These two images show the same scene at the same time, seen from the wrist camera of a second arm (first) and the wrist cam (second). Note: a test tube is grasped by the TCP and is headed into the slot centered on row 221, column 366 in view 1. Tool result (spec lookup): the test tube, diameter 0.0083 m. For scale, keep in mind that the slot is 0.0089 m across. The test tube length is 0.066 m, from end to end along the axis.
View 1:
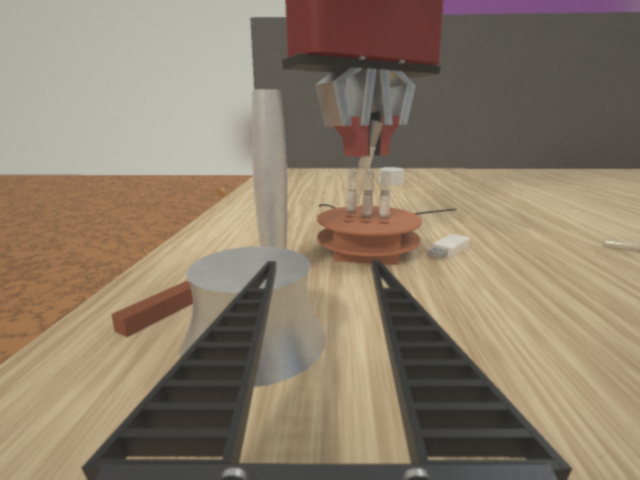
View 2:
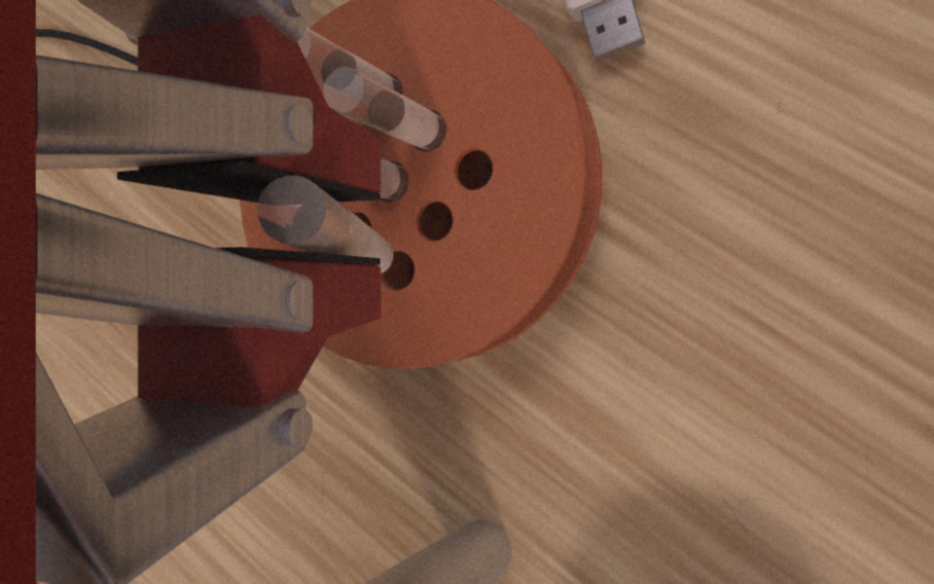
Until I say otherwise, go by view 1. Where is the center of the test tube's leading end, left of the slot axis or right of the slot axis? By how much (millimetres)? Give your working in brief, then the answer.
Leading end at (353, 203), slot at (366, 221)
Gap along the axis ≈ 15.1 mm
Pushed straight in, it lands at (352, 221)
Its miss has a component of 13.3 px left
Scale that way ≈ 1.24 px/mm
Offset = 13.3 / 1.24 = 10.7 mm
Answer: left, 10.7 mm

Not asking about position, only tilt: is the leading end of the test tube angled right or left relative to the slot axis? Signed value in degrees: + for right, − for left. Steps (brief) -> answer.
Leading end at (353, 203)
50 mm back along its center line: (370, 143)
If it were straight, that would be at (354, 138)
The difference has a component of 15.9 px right
At about 1.35 px/mm, that's 15.9 / 1.35 = 11.8 mm
Its back end leans asin(11.8 / 50) = 14° that way, so its leading end points left
Answer: -14

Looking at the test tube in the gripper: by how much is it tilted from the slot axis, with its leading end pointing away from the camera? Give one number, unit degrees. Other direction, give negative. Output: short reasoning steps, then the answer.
If it were straight, the test tube would be seen about 77° from end-on
It's seen about 63° from end-on
Its back end leans 77 - 63 = 14° closer to the camera, so its leading end points farther from the camera
Answer: 14
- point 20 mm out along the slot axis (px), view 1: (366, 197)
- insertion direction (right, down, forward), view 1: [0.00, 0.95, 0.31]
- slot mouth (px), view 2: (433, 220)
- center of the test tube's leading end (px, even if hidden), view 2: (374, 255)
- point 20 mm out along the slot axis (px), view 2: (392, 211)
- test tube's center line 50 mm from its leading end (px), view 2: (320, 225)
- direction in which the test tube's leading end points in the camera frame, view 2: [0.03, 0.03, 1.00]
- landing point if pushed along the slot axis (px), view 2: (406, 258)

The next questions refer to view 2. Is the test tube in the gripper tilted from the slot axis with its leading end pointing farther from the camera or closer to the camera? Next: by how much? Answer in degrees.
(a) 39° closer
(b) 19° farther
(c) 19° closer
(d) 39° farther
b

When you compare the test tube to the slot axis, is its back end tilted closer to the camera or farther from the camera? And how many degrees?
closer, 19°
